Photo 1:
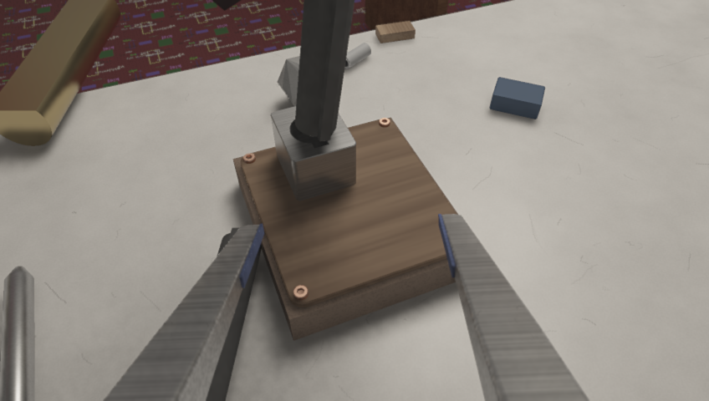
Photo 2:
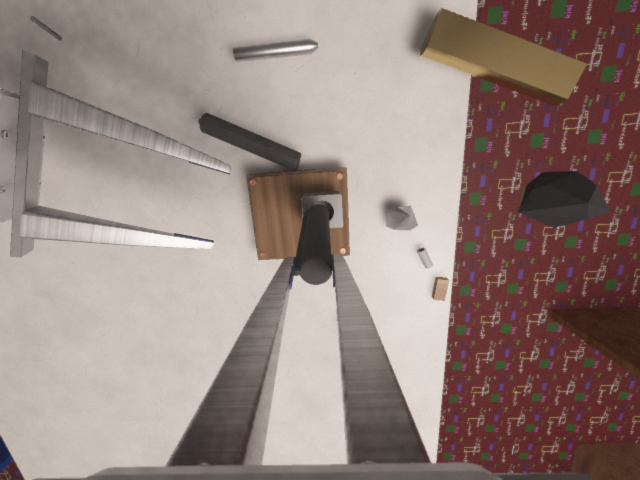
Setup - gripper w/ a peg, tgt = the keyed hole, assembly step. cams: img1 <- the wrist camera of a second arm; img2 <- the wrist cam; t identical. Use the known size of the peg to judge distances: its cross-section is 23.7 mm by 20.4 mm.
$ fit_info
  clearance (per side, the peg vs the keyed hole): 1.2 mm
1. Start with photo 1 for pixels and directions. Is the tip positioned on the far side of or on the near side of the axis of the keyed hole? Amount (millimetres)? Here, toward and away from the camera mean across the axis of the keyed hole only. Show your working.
Tip at (315, 125), keyed hole at (312, 127)
Gap along the axis ≈ 4.4 mm
Pushed straight in, it lands at (316, 132)
Its miss has a component of 4.7 px to the near side
Scale that way ≈ 1.32 px/mm
Offset = 4.7 / 1.32 = 3.6 mm
Answer: Near side, 3.6 mm

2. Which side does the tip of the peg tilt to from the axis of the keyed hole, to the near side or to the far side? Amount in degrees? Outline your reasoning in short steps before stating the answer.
If it were straight, the peg would be seen about 50° from end-on
It's seen about 53° from end-on
Its tail end leans 53 - 50 = 3° to the far side, so its tip points to the near side
Answer: Near side, 3°

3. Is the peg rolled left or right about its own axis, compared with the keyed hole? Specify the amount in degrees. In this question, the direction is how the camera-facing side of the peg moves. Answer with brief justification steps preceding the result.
Across its tip, its midline runs from (298, 127) to (332, 123)
Matched to the keyed hole, that would run from (298, 127) to (332, 123)
So it's rolled about 0°
Answer: 0°

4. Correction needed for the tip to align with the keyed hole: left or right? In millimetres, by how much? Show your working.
Tip at (315, 125), keyed hole at (312, 127)
Gap along the axis ≈ 4.4 mm
Pushed straight in, it lands at (316, 132)
Its miss has a component of 3.6 px right
Scale that way ≈ 2.01 px/mm
Offset = 3.6 / 2.01 = 1.8 mm
Answer: Left, 1.8 mm

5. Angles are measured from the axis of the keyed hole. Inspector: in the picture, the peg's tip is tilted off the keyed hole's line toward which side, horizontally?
Left
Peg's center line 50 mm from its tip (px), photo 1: (325, 31)
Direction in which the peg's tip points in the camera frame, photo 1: [-0.14, 0.70, 0.70]
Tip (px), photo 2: (318, 214)
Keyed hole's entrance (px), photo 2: (322, 212)
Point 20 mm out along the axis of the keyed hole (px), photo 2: (322, 216)
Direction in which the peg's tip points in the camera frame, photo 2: [0.02, -0.44, 0.90]
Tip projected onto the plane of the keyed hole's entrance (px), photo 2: (318, 213)

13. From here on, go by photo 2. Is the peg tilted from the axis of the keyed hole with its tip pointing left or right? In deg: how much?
Left, 1°

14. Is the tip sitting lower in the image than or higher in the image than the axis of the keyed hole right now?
Lower
